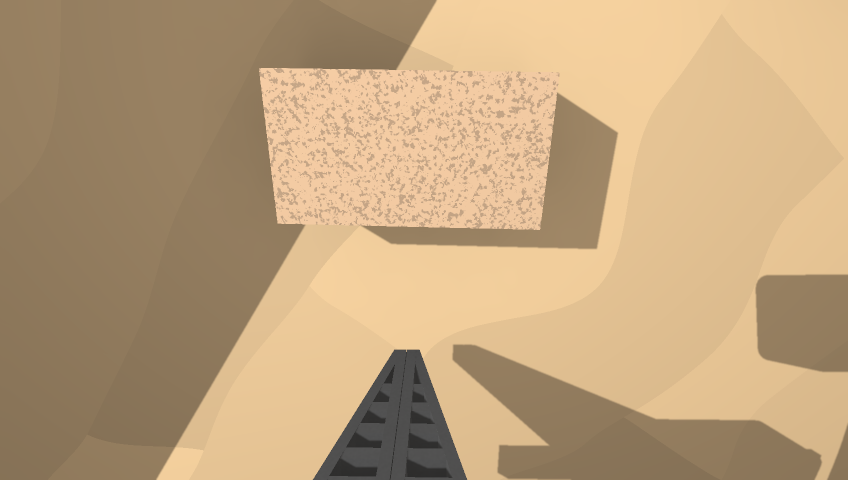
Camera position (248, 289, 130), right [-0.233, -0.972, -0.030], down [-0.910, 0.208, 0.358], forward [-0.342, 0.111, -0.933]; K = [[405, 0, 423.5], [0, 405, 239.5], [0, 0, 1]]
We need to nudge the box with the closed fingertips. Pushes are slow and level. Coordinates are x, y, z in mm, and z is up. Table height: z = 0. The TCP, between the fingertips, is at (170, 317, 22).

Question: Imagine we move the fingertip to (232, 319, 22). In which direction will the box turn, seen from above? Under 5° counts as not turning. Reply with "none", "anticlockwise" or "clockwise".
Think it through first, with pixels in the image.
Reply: The push goes from (407, 358) to (343, 172).
In the image, it goes mostly up.
The center of mass is at (411, 145). Projected to the push's height, it's at (409, 149).
The push's line passes left of the center of mass.
Pushing up, left of the center of mass, turns it clockwise.
Answer: clockwise

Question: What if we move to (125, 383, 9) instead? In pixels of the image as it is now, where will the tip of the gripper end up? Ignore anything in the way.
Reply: (280, 454)

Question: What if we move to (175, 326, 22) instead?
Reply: (375, 349)

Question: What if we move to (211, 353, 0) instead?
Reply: (283, 241)

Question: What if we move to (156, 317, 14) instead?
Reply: (418, 375)
